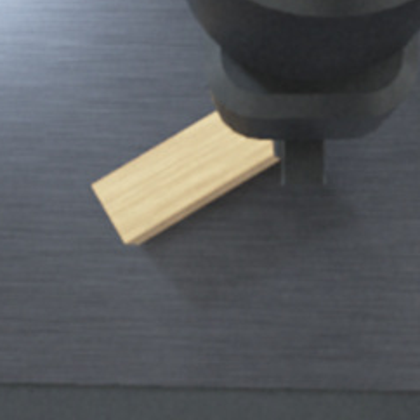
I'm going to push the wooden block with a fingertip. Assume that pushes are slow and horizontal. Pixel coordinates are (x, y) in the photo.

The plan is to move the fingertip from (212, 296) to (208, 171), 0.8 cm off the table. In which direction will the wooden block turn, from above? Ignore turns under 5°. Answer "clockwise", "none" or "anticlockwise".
anticlockwise
